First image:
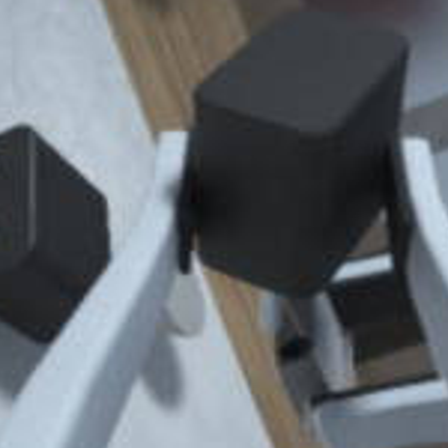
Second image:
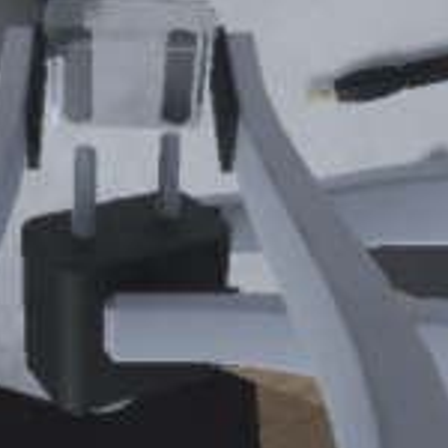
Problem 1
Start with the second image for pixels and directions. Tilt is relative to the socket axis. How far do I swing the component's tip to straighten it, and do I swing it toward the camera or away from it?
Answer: 22°, toward the camera
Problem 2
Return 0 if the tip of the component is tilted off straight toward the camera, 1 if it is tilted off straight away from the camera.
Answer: 1
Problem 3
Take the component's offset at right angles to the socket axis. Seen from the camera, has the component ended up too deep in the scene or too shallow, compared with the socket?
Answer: Too shallow
